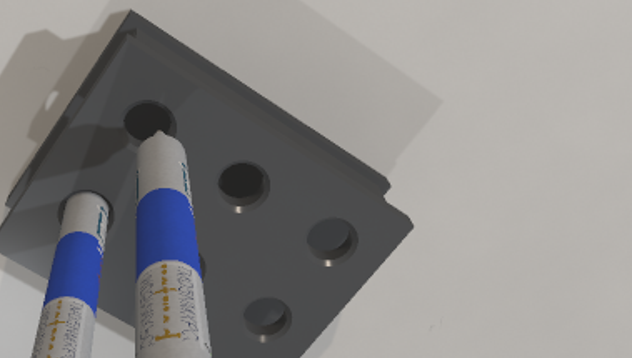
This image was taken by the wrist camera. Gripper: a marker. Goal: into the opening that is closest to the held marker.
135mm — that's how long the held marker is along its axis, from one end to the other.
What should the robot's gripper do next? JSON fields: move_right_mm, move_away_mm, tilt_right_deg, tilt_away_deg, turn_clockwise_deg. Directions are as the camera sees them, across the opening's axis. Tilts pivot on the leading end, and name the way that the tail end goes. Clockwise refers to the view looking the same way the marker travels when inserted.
{"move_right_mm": -3.1, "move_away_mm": 0.0, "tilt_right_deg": -1, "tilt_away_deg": 0, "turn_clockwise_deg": 0}

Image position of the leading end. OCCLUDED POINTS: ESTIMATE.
(159, 132)

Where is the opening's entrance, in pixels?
(147, 128)

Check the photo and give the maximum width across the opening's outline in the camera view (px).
49 px

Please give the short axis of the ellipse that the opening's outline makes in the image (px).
46 px

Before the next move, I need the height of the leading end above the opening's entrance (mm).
2.9 mm

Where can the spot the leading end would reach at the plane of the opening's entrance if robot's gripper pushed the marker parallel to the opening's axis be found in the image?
(159, 128)
